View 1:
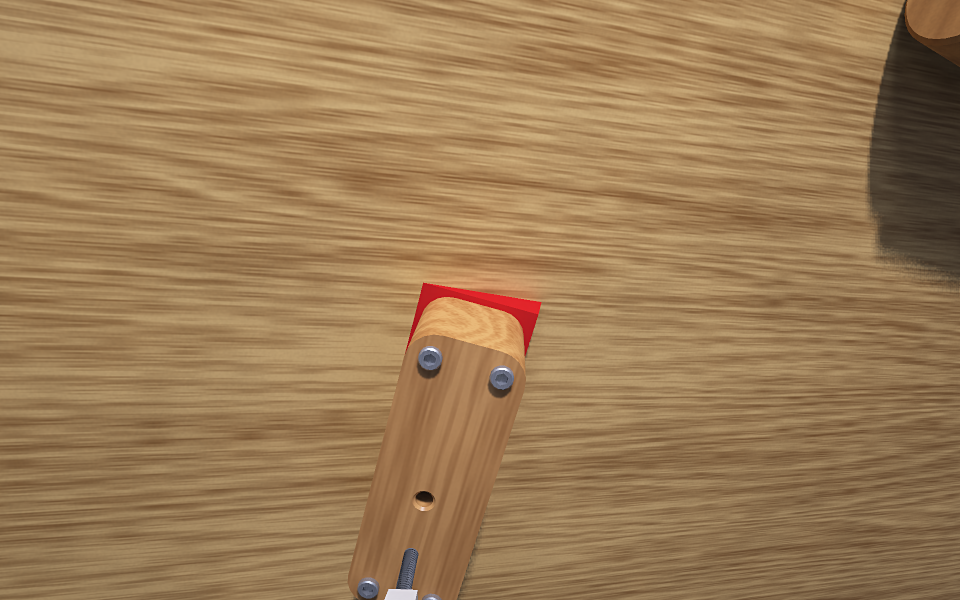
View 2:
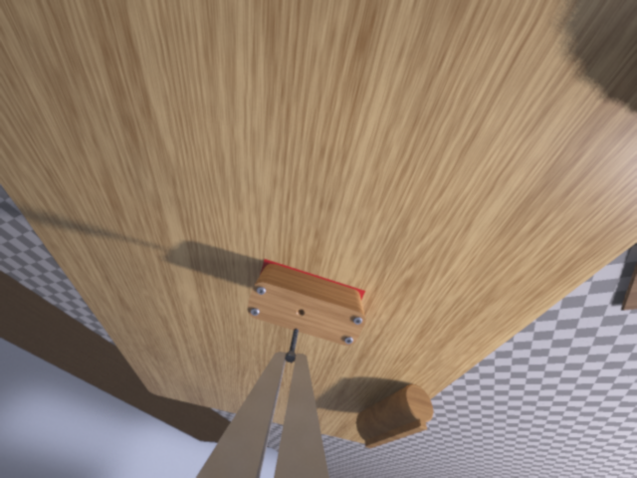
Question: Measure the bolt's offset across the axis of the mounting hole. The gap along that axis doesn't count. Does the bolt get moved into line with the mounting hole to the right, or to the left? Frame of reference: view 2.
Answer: right
